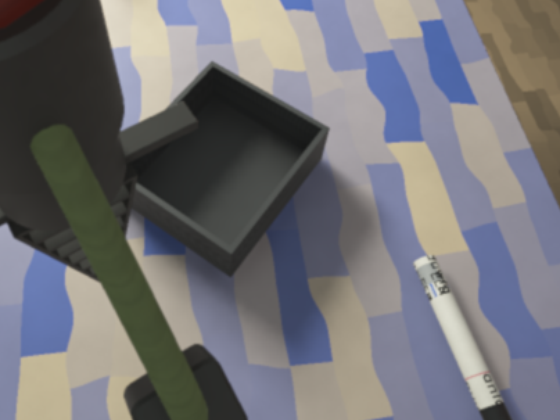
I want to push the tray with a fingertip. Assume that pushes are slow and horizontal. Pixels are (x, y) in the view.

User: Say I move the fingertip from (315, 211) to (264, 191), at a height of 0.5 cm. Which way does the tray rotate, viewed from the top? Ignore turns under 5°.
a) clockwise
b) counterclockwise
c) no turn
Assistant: c

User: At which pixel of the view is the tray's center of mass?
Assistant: (220, 167)

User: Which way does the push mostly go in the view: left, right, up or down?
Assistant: left
